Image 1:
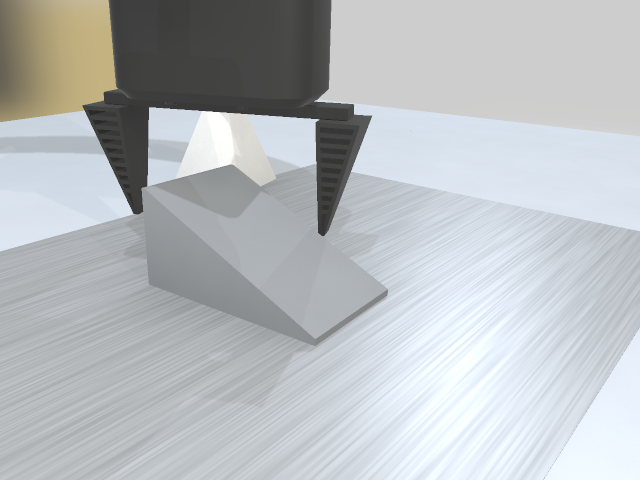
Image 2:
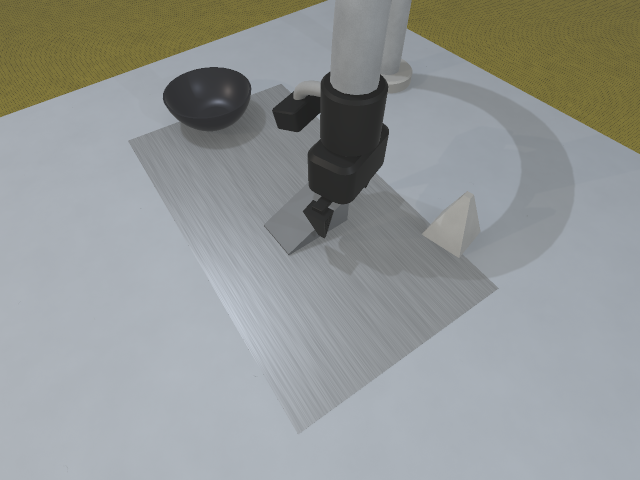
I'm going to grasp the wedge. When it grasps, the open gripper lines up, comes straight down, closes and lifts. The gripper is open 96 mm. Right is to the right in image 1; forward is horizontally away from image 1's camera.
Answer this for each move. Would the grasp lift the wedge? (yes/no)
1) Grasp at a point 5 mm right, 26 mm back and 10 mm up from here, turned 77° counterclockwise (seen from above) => yes
